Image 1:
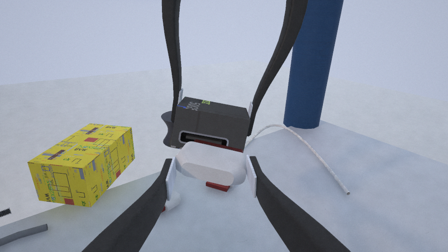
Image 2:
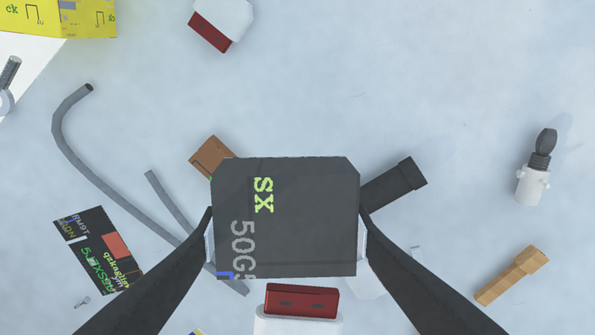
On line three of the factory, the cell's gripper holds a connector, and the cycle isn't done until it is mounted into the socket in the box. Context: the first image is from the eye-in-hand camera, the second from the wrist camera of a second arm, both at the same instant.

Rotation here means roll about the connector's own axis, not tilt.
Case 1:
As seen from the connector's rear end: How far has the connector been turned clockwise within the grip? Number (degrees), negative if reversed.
11.5

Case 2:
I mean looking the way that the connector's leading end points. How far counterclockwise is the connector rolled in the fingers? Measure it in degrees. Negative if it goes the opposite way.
-11.5
